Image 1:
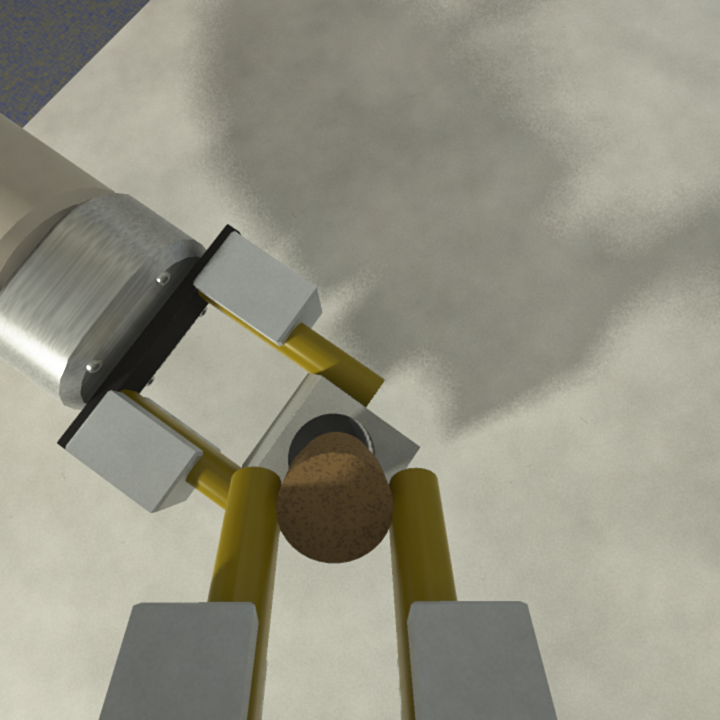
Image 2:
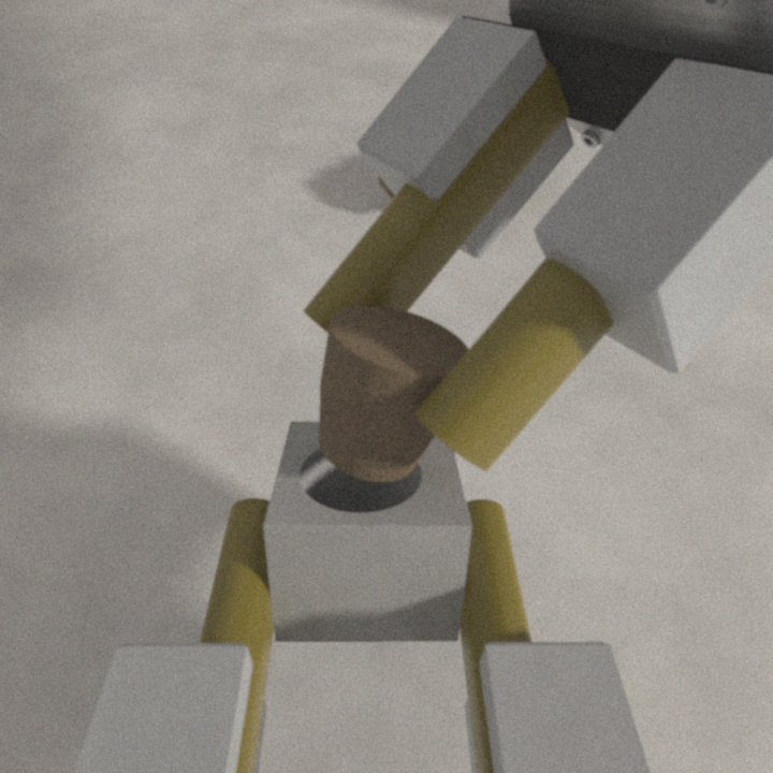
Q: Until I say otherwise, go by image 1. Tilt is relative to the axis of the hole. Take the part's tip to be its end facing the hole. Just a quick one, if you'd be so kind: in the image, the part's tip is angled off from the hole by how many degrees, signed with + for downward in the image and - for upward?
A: -9°
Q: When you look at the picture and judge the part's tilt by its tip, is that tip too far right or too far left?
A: The tip is too far right.
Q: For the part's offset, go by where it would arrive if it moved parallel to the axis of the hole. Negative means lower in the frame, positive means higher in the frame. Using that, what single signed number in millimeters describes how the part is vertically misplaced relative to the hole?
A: -1.9 mm
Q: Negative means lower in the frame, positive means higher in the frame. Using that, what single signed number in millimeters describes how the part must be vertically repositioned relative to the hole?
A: +1.9 mm
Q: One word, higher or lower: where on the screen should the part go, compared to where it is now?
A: higher
